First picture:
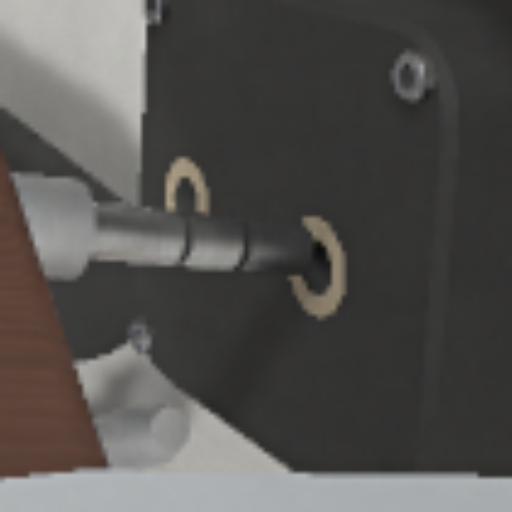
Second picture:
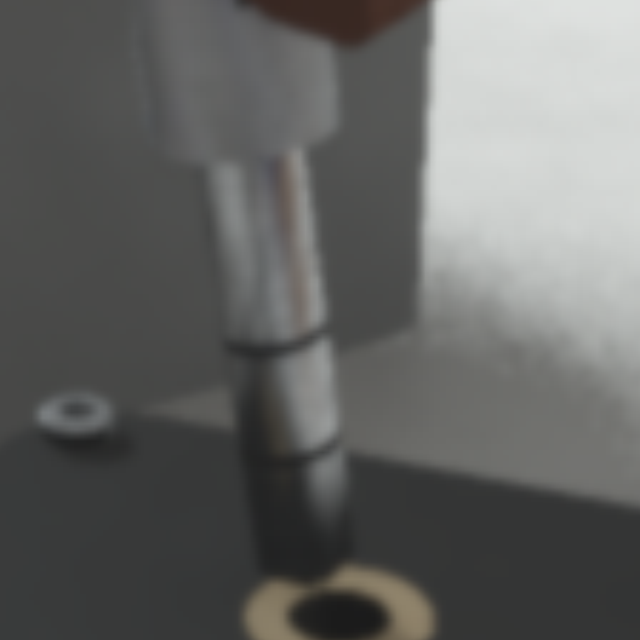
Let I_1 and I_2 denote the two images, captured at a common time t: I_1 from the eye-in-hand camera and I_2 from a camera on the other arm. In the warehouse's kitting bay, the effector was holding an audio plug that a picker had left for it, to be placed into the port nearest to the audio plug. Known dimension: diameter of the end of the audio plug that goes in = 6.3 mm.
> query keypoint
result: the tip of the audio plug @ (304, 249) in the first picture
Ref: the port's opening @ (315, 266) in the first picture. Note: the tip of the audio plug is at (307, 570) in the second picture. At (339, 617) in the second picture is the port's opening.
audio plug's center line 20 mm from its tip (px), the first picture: (152, 236)
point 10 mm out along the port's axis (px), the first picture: (241, 273)
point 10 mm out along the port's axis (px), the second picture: (344, 479)
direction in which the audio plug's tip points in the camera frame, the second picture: [0.08, 0.91, 0.41]
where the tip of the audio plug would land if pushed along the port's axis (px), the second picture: (306, 601)
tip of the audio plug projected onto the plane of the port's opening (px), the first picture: (321, 247)

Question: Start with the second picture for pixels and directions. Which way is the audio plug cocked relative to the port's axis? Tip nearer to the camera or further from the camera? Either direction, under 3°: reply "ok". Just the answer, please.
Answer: ok

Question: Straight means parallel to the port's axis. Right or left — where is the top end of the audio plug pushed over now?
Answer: It is pushed over to the left.

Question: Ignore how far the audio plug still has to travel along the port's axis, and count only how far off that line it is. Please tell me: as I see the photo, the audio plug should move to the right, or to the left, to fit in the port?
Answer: To the right

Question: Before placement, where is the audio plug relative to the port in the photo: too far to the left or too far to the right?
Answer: It's too far to the left.

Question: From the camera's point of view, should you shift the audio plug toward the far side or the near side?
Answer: The near side

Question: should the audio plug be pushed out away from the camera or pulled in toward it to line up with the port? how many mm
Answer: pulled in toward the camera, 1.8 mm
